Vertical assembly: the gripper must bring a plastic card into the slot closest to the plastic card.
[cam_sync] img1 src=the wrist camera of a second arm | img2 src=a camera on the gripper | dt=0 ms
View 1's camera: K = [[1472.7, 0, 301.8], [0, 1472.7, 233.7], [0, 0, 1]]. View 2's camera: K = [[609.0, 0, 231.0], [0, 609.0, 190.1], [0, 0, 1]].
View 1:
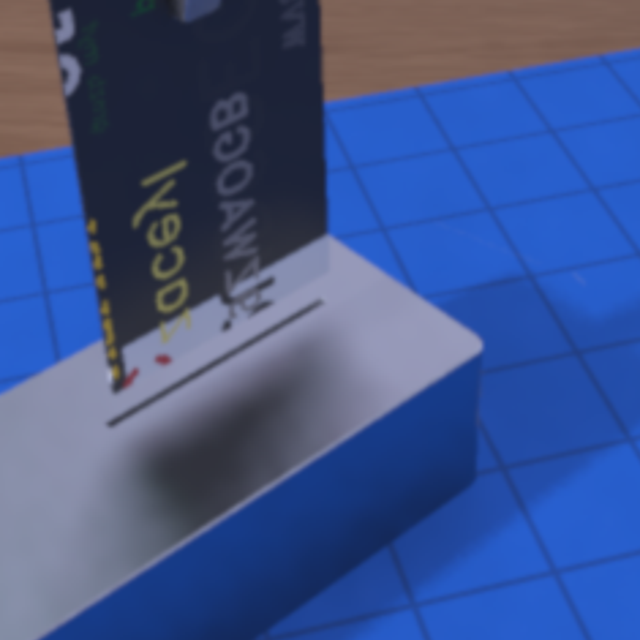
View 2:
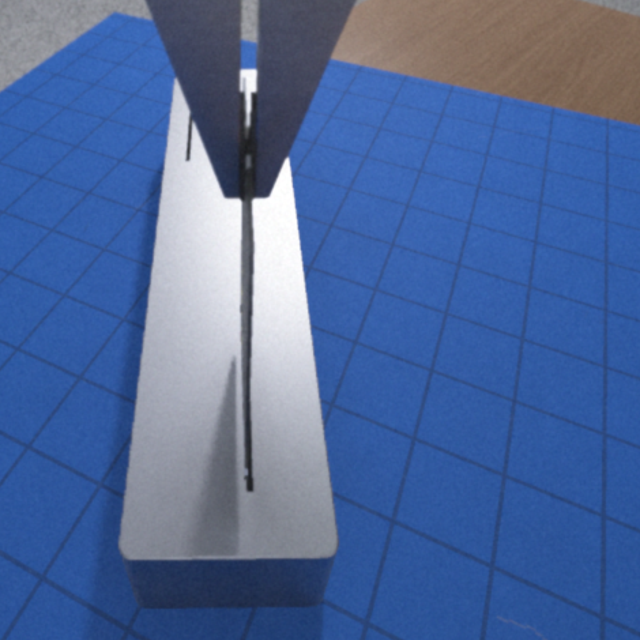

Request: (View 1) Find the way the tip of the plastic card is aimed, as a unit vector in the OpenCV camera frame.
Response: [0.04, 0.79, 0.61]
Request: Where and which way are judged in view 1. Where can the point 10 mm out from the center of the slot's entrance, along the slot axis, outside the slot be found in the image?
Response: [216, 321]
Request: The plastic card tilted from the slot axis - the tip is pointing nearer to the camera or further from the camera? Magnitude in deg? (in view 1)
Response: 0°
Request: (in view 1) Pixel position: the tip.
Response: [225, 329]
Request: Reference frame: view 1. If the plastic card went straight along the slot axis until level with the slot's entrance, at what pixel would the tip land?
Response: [228, 360]
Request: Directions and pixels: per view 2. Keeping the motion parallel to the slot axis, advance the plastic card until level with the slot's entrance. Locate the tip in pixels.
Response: [243, 400]
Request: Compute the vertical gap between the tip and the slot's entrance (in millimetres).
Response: 8.1
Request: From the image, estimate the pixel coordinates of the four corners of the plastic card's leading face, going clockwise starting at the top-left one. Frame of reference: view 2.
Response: [240, 314], [242, 314], [247, 475], [243, 475]
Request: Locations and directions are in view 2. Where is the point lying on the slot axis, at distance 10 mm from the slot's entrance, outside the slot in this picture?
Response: [247, 378]
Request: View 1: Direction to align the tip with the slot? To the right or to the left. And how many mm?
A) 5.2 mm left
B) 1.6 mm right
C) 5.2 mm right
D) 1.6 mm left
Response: D
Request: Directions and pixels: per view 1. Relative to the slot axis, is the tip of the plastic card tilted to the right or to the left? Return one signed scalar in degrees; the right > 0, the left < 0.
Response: 0
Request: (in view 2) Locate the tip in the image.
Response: [243, 385]
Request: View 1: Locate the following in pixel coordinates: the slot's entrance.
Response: [220, 359]
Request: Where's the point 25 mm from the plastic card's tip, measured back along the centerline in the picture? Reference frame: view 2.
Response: [244, 333]
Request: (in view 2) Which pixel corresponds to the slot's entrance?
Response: [247, 397]
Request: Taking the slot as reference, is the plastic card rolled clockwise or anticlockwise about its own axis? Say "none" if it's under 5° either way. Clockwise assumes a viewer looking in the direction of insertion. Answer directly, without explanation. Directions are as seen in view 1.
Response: none
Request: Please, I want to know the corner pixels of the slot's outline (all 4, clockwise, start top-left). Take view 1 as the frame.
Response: [108, 421], [318, 298], [323, 302], [113, 425]
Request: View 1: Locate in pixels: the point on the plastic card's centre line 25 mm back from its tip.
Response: [216, 229]
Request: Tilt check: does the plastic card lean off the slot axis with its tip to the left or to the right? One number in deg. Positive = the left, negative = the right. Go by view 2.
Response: 0
